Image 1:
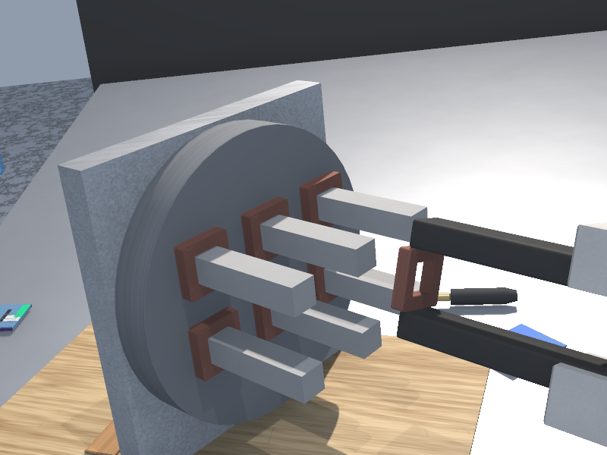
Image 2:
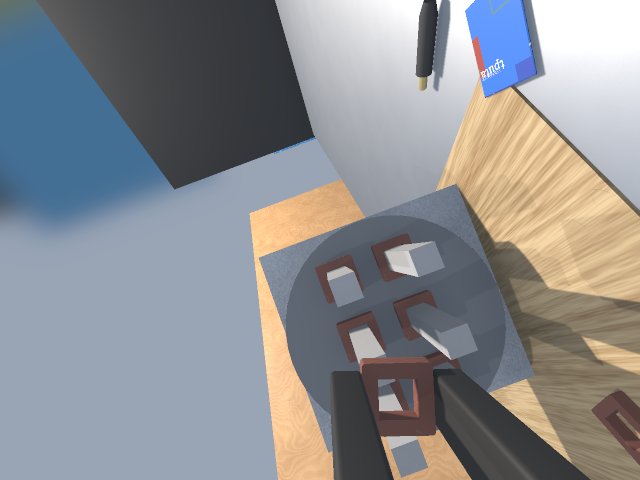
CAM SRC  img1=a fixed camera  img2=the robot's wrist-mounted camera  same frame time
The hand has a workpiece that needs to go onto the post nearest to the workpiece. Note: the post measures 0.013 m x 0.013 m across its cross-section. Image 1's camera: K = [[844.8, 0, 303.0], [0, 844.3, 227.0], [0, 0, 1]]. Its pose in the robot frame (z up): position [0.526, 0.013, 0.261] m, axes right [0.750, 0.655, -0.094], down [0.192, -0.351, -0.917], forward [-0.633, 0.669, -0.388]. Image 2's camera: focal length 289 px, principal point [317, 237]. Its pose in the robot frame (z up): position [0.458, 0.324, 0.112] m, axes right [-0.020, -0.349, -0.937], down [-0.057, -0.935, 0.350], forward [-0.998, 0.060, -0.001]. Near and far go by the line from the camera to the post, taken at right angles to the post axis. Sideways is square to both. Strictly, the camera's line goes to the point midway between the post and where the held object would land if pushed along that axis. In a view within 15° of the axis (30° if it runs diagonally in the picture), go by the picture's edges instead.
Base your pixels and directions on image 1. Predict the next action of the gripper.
Turn the workpiece 19° anticlockwise, as seen from its rear end. Move the workpiece 0.0020 m toward the top of the picture and 0.0023 m toward the viewer. Then slide it straight on.

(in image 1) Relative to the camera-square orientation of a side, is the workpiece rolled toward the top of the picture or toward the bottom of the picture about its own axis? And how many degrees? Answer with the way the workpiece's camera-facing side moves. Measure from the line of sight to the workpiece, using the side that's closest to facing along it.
Down, 13°
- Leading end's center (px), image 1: [412, 275]
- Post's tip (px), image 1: [366, 257]
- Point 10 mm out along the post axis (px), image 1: [385, 263]
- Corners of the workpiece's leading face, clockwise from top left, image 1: [398, 246], [433, 243], [424, 302], [389, 308]
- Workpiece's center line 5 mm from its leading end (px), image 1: [422, 278]
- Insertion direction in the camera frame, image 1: [-0.75, -0.19, 0.63]
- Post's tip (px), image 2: [377, 372]
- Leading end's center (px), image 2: [394, 391]
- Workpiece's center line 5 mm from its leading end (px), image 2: [397, 397]
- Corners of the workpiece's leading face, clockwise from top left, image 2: [359, 357], [426, 356], [429, 425], [362, 426]
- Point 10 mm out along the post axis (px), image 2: [381, 382]
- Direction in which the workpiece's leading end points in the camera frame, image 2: [0.02, 0.06, 1.00]
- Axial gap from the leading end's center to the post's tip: 0.0224 m
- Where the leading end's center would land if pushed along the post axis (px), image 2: [382, 368]
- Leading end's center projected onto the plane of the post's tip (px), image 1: [368, 263]
